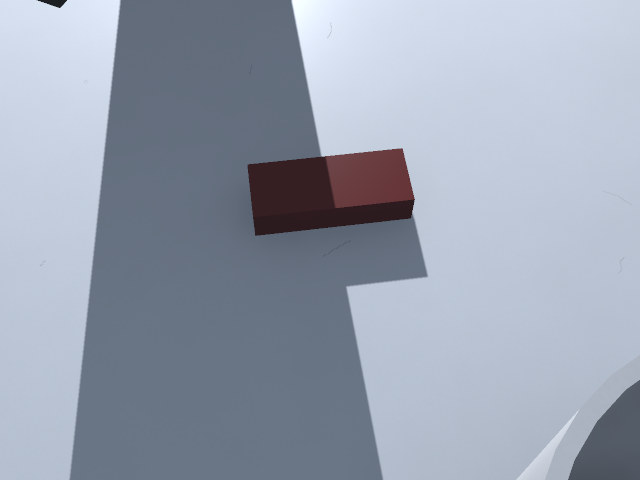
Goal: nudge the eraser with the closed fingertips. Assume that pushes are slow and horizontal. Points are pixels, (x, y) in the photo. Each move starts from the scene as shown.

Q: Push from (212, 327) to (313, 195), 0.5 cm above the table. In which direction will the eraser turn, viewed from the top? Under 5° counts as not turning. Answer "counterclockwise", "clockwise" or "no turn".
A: clockwise

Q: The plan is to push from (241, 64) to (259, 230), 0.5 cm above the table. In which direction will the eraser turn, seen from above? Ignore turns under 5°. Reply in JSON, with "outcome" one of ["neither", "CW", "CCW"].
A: {"outcome": "CCW"}

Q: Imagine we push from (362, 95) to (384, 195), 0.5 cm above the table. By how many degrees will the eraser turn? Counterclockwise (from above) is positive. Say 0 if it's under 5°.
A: -33

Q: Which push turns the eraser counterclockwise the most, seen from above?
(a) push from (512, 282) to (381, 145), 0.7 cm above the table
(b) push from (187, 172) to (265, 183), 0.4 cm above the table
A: (a)

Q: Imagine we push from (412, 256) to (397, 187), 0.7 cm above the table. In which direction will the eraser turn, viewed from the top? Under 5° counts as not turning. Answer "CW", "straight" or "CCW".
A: CCW

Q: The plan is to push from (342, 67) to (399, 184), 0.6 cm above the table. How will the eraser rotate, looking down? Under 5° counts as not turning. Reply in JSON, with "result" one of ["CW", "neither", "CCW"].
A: {"result": "CW"}

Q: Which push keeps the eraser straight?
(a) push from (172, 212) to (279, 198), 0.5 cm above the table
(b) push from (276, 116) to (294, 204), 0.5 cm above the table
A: (a)

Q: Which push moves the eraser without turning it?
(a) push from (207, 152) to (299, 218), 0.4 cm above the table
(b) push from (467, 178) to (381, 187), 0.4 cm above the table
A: (b)

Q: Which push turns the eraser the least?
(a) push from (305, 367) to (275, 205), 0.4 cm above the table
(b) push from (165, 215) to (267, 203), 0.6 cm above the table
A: (b)

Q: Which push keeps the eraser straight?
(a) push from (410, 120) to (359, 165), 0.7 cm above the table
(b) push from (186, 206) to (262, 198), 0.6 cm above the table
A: (b)
